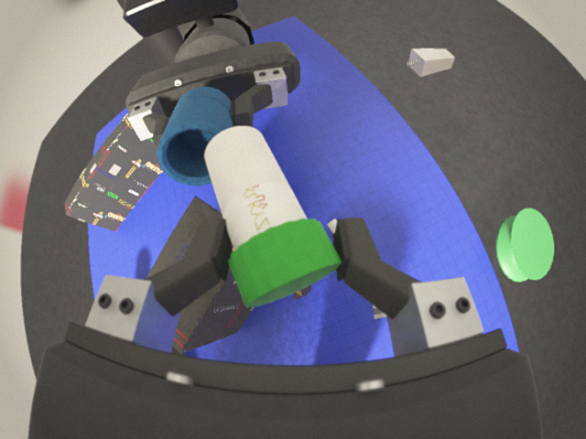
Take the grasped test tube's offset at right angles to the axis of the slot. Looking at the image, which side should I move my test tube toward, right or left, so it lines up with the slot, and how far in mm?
Left, 16 mm
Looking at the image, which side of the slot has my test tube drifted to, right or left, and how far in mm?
Right, 16 mm
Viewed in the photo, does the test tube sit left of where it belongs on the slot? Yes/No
No
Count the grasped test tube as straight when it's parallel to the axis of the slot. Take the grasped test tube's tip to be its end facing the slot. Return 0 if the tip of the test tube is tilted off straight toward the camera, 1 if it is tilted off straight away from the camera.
0
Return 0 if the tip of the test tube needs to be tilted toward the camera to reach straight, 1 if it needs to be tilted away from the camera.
1
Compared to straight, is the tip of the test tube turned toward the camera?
Yes
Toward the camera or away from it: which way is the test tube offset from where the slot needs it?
Toward
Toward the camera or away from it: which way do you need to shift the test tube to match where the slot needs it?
Away
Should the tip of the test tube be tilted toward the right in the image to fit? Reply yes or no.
yes
